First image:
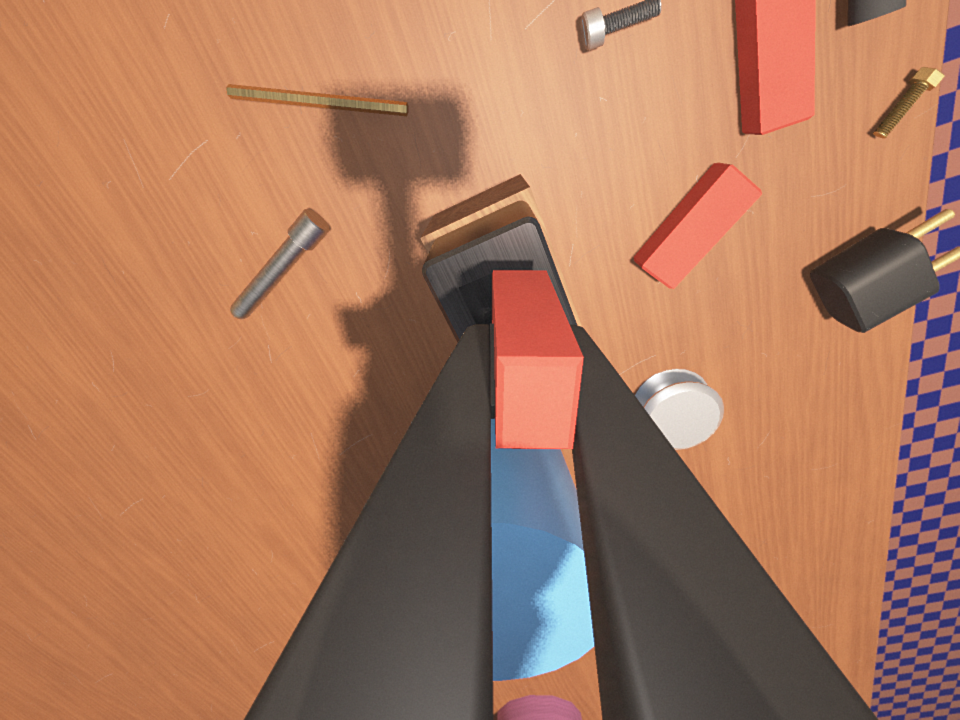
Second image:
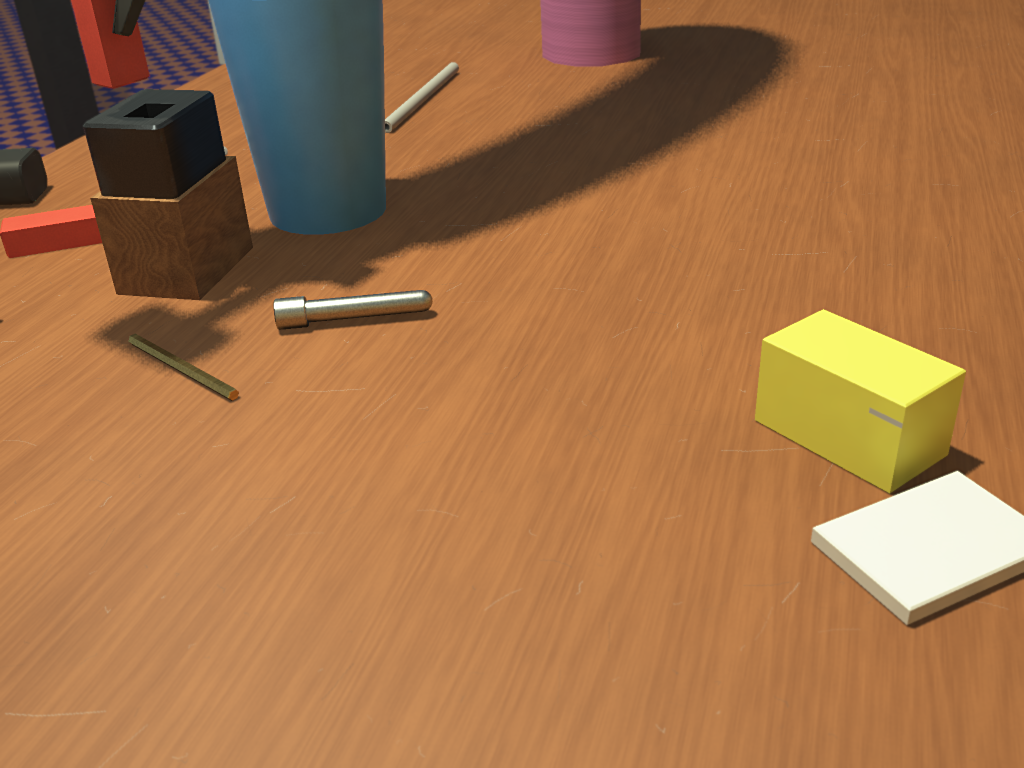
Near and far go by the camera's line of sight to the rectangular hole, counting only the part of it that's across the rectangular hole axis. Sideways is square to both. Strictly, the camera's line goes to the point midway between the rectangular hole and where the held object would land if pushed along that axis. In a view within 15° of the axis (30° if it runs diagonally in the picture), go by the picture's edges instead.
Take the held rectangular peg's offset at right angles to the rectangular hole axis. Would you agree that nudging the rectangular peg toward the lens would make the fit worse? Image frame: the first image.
Yes
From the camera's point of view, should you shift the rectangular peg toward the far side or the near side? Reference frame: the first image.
The far side
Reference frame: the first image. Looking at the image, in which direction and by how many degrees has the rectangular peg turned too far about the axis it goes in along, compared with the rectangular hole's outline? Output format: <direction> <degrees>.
clockwise 24
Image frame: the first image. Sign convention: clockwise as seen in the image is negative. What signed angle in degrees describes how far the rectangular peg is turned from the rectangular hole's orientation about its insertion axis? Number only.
-24
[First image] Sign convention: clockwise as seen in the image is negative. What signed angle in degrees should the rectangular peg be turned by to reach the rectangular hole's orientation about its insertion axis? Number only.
24
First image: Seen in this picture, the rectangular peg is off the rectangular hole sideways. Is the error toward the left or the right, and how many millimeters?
Toward the right, 6.8 mm
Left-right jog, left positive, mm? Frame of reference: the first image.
6.8 mm
